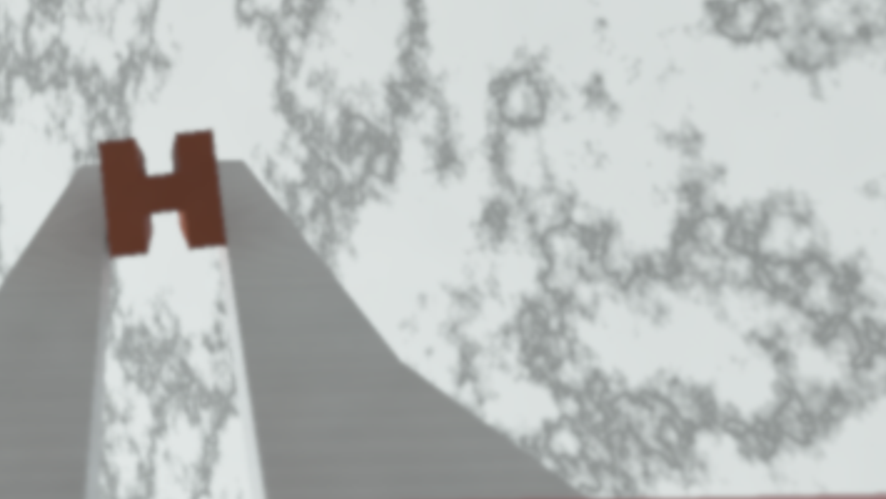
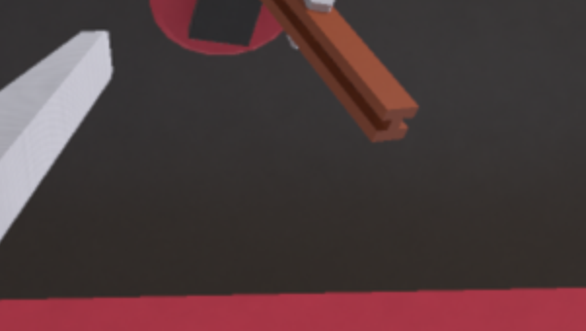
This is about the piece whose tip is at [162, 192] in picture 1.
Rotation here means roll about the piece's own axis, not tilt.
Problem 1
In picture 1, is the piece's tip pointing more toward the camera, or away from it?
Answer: away

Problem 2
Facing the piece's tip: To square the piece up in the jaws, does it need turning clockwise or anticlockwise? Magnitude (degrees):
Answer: anticlockwise, 4°

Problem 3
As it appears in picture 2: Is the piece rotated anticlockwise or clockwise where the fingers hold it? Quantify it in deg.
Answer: clockwise, 4°

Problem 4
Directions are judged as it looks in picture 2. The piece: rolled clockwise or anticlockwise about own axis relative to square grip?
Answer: clockwise
